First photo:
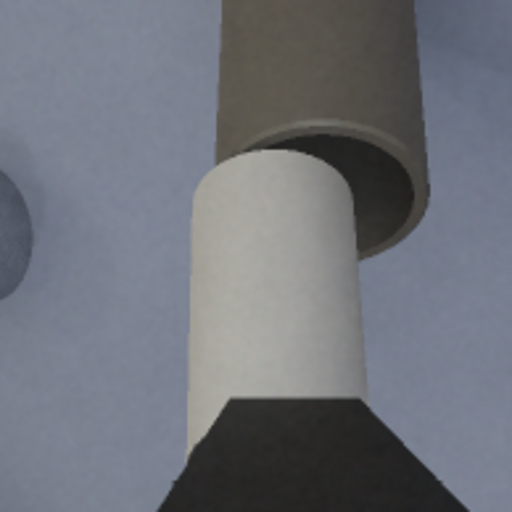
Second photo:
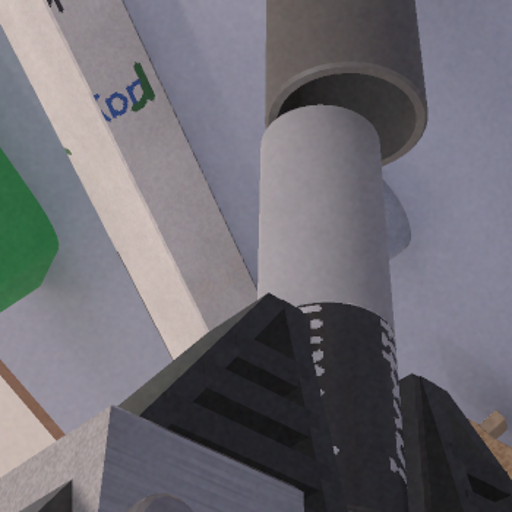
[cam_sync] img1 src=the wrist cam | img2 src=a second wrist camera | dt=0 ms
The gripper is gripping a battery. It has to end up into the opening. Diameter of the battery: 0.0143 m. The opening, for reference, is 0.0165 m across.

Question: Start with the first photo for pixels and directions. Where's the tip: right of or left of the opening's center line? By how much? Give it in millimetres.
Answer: left, 4.4 mm
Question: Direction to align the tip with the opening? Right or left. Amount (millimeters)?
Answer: right, 4.4 mm
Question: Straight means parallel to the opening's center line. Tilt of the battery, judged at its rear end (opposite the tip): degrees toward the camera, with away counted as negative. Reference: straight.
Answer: 1.5°
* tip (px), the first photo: [272, 203]
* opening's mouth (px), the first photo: [321, 199]
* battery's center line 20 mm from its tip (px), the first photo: [277, 382]
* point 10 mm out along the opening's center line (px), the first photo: [323, 285]
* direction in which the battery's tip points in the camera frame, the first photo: [0.00, -0.72, 0.70]
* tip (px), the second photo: [320, 145]
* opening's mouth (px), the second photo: [346, 122]
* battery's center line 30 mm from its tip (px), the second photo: [326, 357]
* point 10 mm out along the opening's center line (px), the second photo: [349, 187]
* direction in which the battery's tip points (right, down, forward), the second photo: [0.00, -0.72, 0.70]
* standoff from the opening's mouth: 0.8 mm
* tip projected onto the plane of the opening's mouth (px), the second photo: [320, 140]
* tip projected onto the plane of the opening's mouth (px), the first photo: [272, 197]
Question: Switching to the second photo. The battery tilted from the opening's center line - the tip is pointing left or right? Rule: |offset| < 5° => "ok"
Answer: ok
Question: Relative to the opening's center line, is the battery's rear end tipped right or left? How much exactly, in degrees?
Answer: 0.0°
